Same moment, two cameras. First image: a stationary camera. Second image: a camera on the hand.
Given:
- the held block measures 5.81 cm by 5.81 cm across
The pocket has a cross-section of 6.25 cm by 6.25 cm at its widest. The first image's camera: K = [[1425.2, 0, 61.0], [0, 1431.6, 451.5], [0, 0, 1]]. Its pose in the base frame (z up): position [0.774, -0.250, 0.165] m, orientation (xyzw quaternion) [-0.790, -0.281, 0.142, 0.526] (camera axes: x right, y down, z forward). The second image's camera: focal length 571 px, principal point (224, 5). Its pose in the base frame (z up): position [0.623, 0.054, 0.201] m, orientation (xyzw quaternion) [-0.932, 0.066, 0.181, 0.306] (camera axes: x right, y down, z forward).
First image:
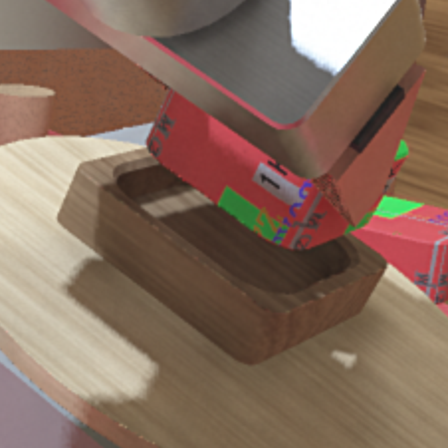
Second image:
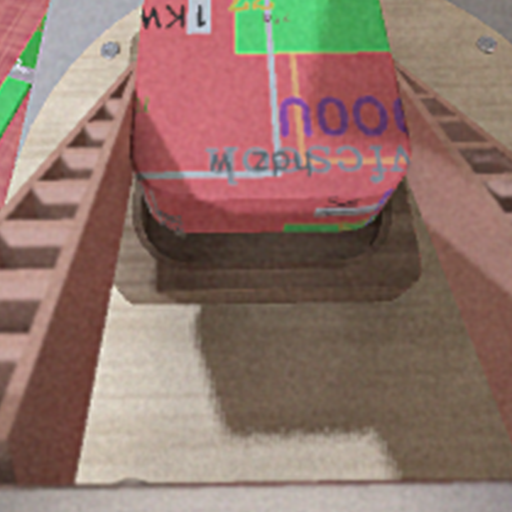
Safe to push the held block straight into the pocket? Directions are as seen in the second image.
Yes. It's lined up and straight, so slide it straight in.
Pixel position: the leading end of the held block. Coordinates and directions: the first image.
(258, 183)
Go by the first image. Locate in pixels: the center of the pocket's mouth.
(239, 215)
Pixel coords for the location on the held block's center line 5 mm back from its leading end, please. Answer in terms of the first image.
(265, 168)
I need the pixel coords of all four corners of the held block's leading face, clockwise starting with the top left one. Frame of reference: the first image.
(133, 143), (233, 120), (376, 221), (287, 256)
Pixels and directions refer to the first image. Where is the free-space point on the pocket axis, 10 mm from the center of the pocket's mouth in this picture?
(253, 186)
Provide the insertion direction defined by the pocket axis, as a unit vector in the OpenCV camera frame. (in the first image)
[-0.36, 0.74, 0.57]
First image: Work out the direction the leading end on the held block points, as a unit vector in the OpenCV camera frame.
[-0.36, 0.74, 0.57]
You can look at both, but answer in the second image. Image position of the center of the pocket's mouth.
(258, 138)
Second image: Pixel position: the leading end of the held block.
(260, 116)
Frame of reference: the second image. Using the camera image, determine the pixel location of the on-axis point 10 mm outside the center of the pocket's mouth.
(259, 122)
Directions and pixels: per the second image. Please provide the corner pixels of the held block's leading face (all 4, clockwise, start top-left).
(158, 28), (353, 25), (389, 227), (144, 231)
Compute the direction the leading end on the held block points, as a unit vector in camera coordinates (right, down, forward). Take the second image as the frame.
[0.01, 0.60, 0.80]
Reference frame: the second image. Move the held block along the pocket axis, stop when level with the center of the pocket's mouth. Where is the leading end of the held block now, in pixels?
(259, 134)
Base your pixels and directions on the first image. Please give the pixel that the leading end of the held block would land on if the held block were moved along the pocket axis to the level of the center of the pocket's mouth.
(241, 215)
